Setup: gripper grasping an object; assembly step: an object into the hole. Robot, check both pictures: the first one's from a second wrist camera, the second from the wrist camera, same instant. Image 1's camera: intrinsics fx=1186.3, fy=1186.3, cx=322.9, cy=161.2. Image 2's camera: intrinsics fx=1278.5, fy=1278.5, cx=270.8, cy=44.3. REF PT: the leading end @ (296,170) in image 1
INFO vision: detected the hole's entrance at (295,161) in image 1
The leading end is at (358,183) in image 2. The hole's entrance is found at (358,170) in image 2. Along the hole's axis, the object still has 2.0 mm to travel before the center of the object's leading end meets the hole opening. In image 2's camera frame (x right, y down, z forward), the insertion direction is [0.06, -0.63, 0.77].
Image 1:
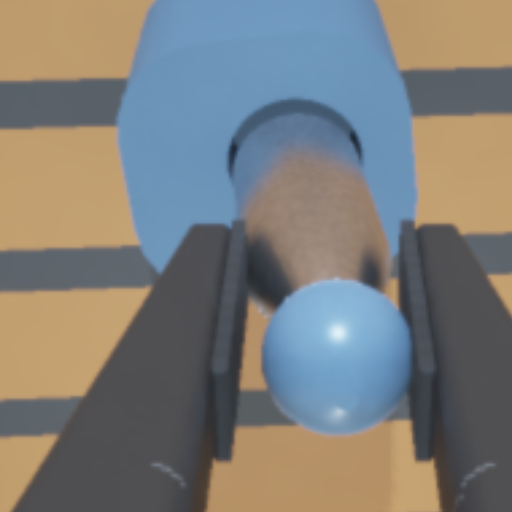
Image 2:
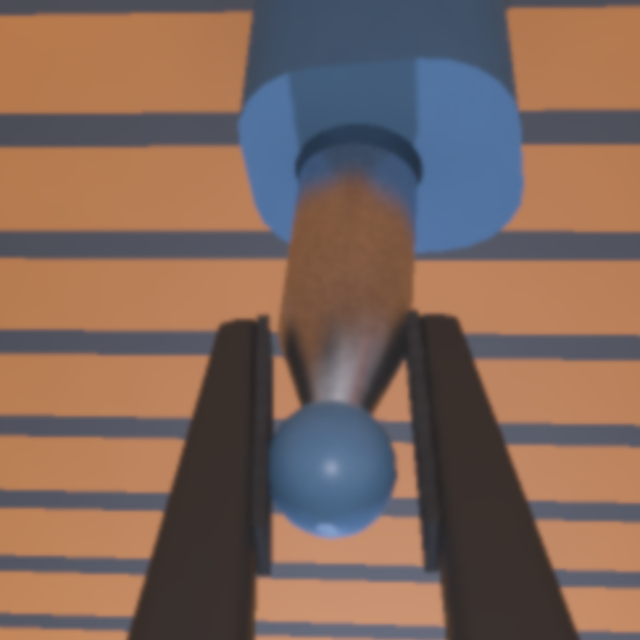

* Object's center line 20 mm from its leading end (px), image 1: (317,265)
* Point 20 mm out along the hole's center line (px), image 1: (303,257)
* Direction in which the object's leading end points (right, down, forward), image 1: [-0.11, -0.40, 0.91]
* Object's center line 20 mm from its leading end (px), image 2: (343,335)
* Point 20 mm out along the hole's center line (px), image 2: (356,318)
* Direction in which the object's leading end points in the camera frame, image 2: [0.12, -0.64, 0.76]
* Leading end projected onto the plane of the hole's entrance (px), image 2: (358,170)
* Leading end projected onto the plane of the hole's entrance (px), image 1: (295,162)

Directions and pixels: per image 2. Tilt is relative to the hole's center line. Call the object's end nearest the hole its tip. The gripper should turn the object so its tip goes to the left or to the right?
So the tip goes to the left.

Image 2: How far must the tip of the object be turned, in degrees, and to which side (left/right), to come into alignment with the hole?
3 degrees, left

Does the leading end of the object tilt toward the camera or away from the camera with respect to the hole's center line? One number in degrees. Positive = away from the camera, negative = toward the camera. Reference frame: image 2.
-1

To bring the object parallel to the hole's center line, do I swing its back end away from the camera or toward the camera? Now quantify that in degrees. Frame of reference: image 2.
1 degree toward
